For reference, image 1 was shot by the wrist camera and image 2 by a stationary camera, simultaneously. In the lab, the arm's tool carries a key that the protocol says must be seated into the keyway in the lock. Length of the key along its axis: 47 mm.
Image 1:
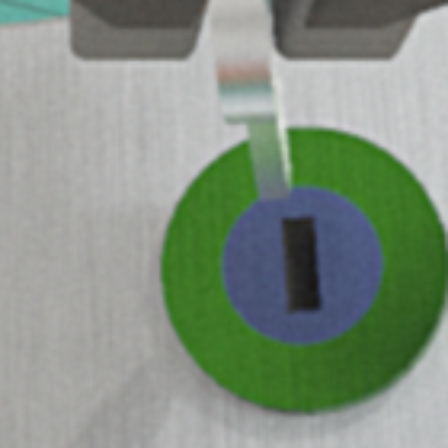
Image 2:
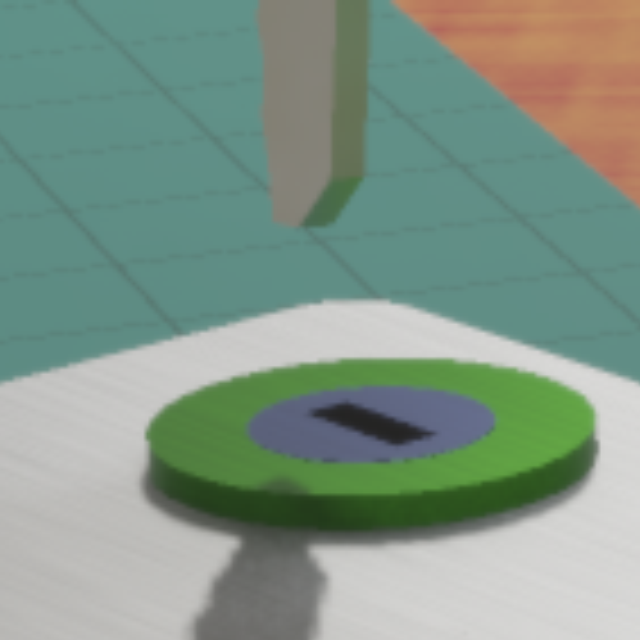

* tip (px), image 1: (274, 167)
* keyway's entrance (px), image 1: (301, 264)
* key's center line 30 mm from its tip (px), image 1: (248, 13)
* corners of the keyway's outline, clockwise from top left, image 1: (280, 218), (314, 215), (322, 310), (287, 313)
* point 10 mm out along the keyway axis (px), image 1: (279, 233)
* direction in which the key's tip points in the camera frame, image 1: [0.20, 0.45, 0.87]
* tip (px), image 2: (302, 223)
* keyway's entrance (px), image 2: (371, 424)
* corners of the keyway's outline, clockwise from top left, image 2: (304, 413), (346, 402), (439, 435), (396, 447)
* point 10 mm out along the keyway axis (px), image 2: (364, 245)
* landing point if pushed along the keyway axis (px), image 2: (310, 402)
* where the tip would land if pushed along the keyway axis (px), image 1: (296, 201)
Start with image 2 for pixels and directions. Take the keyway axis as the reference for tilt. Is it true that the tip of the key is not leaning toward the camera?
No
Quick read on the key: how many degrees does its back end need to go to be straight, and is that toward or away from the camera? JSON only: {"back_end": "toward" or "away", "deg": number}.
{"back_end": "toward", "deg": 7}
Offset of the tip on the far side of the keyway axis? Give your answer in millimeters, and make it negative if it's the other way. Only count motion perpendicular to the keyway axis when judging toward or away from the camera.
4.5
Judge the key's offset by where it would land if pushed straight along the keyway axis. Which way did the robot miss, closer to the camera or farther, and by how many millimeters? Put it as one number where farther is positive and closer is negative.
+4.5 mm
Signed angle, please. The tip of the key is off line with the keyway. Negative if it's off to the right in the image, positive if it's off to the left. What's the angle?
4°
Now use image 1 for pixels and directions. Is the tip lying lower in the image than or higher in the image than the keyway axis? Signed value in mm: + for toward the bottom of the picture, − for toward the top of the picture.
-5.6
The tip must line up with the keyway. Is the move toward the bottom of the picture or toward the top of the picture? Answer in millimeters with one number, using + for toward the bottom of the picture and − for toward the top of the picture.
5.6
